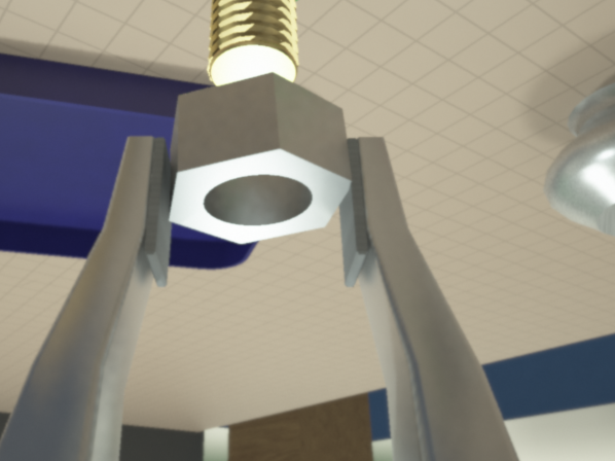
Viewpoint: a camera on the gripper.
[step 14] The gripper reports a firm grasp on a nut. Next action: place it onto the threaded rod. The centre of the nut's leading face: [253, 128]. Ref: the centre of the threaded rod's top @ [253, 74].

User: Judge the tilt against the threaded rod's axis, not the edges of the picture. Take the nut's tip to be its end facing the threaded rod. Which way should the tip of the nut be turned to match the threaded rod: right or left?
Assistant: Right
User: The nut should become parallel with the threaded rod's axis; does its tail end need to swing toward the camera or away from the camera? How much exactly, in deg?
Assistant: Away, 1°
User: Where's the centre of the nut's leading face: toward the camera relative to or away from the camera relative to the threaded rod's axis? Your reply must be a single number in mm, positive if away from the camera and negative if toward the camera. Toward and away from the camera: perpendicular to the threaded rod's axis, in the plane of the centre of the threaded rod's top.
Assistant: -0.8
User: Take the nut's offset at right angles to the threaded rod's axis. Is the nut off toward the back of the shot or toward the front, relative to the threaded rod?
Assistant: Toward the front
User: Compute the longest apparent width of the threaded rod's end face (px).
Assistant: 84 px
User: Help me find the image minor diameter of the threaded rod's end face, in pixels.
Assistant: 53 px
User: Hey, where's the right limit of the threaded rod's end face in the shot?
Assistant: [295, 74]
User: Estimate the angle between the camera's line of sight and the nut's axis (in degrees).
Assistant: 55°
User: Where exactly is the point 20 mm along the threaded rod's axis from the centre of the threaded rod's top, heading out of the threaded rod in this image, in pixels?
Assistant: [253, 174]
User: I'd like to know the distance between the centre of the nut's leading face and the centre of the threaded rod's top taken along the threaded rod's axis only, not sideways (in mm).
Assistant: 11.8 mm
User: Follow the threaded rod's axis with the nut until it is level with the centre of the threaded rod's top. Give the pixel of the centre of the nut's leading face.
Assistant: [253, 71]
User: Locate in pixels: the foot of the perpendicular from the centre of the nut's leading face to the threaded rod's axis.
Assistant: [253, 131]
